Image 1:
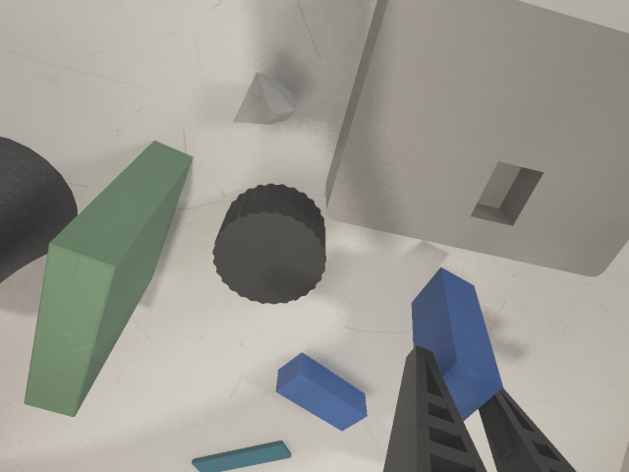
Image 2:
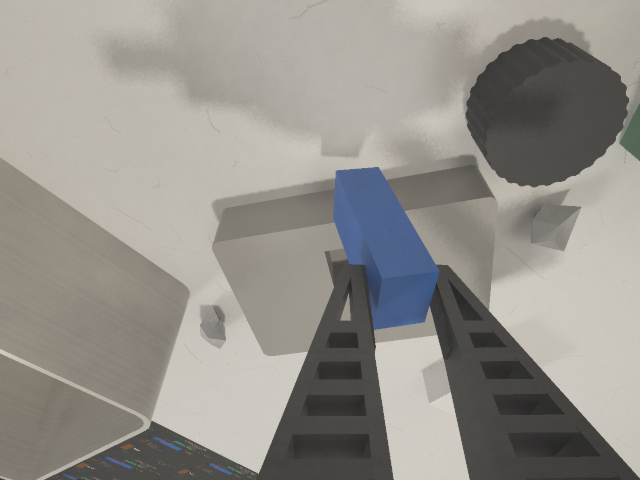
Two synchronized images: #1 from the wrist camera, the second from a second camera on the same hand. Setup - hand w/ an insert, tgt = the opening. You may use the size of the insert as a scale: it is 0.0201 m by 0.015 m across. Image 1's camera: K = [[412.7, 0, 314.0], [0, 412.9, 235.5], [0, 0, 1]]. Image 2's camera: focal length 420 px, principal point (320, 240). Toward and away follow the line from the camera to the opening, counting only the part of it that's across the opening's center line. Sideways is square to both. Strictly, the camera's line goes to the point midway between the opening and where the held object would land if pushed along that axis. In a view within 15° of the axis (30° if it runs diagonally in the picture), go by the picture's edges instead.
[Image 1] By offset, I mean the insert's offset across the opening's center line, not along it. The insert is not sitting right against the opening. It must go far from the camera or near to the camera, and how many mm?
Near to the camera, by 22.6 mm.
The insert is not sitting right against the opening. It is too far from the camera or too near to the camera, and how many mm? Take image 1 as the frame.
Too far from the camera, by 22.6 mm.
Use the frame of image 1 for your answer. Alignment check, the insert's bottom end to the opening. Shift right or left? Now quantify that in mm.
Right, 37.4 mm
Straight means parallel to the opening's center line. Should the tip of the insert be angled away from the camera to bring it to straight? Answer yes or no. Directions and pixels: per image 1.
no
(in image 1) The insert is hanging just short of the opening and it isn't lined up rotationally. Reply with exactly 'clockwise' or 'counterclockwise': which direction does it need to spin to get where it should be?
counterclockwise
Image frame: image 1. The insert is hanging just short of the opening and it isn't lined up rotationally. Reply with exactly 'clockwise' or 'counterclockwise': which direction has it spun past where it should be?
clockwise
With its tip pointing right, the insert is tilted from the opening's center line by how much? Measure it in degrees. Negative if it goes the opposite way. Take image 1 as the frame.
5
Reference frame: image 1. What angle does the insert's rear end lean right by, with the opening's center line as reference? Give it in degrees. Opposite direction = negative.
-5
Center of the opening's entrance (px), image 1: (505, 195)
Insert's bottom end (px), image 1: (441, 294)
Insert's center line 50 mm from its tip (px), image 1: (457, 392)
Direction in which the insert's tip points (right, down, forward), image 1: [0.18, -0.44, 0.88]
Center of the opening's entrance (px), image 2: (348, 267)
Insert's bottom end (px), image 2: (355, 193)
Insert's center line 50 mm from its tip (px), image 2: (403, 299)
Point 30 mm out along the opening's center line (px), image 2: (353, 322)
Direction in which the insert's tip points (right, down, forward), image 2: [-0.19, -0.64, 0.74]
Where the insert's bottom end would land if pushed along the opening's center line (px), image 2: (353, 181)
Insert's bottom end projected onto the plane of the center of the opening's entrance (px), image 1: (437, 281)
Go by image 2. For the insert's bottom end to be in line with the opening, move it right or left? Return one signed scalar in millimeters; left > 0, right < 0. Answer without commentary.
5.2
